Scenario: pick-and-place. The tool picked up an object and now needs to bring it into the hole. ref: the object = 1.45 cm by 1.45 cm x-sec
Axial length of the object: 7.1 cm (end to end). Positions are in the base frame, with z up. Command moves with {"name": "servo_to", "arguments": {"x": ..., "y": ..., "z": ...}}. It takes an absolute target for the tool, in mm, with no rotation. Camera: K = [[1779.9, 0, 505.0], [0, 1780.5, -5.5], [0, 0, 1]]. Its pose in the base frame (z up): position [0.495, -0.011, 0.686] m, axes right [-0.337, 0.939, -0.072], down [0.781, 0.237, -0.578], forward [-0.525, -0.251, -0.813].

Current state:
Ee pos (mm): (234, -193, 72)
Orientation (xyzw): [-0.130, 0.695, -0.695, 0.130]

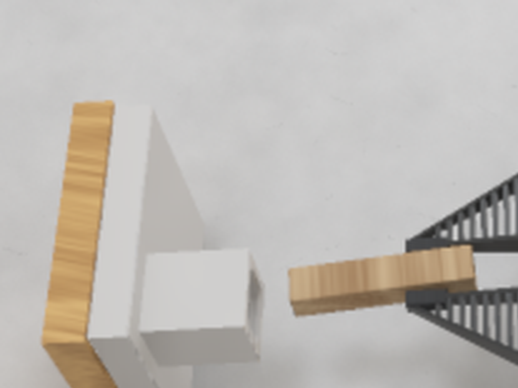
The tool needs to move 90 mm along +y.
{"name": "servo_to", "arguments": {"x": 234, "y": -103, "z": 72}}

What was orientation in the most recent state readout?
[-0.130, 0.695, -0.695, 0.130]
